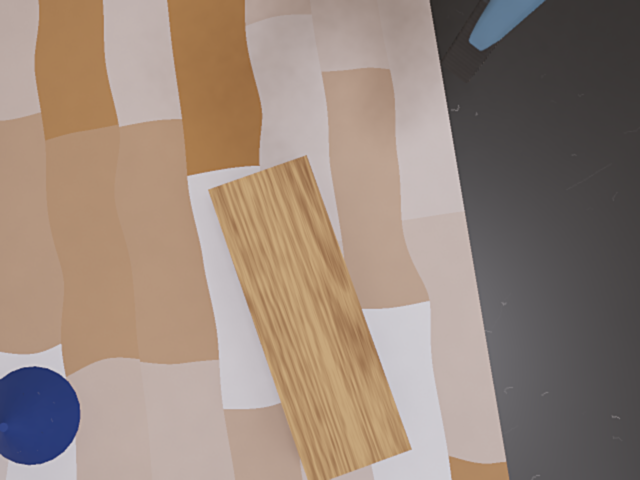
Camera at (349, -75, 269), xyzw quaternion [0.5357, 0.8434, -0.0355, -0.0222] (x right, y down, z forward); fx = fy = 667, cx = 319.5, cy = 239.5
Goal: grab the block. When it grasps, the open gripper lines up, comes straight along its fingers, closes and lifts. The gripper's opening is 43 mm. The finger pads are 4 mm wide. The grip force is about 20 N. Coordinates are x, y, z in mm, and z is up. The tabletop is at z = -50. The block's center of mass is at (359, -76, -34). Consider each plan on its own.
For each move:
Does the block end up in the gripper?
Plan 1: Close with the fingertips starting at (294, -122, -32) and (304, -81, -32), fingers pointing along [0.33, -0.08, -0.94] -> No
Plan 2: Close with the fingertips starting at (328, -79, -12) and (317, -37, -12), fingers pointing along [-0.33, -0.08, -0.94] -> No
